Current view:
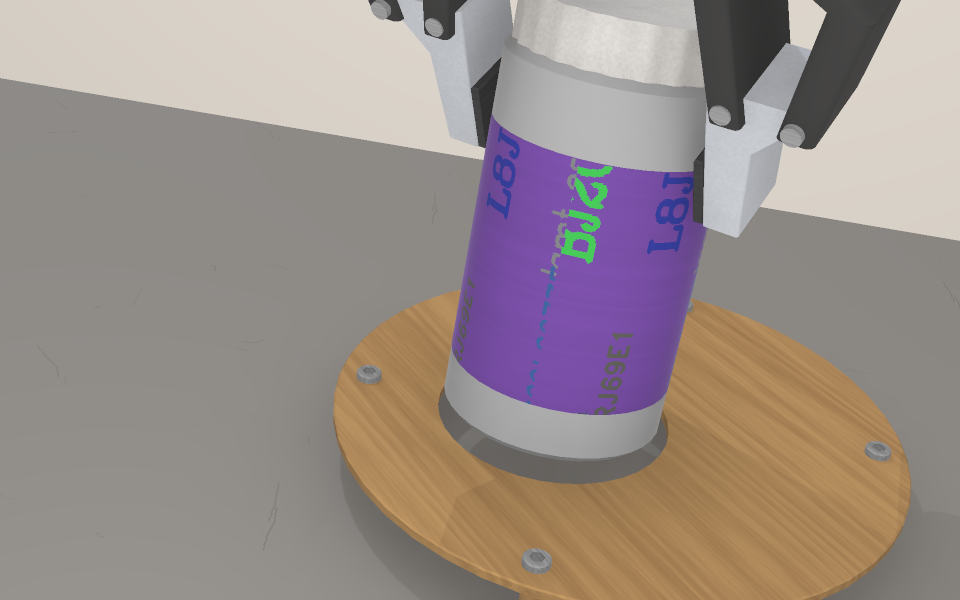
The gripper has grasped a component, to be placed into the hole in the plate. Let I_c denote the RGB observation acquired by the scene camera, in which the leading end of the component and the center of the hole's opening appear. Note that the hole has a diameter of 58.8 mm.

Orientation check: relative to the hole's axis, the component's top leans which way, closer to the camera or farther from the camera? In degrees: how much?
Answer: farther, 6°
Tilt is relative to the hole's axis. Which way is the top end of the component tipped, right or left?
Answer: It's tipped right.
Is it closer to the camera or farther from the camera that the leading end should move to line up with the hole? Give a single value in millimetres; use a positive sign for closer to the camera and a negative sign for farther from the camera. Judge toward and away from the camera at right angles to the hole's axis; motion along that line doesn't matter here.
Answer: -2.4
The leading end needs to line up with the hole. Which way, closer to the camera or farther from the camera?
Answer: farther
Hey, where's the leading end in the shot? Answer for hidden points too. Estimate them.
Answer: (550, 408)
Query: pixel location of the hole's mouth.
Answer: (553, 413)
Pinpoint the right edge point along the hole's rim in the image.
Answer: (668, 431)
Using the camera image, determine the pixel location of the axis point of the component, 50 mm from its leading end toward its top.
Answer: (589, 223)
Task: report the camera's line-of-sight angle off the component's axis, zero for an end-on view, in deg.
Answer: 63°
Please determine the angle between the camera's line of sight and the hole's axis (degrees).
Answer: 57°
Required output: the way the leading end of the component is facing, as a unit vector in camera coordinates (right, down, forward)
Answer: [-0.16, 0.90, 0.39]
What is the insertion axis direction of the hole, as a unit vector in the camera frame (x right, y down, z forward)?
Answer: [-0.10, 0.87, 0.48]
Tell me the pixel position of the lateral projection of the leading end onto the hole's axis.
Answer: (555, 403)
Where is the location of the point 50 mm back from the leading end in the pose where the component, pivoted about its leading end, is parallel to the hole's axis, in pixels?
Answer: (578, 229)
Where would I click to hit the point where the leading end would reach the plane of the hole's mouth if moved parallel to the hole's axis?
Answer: (548, 417)
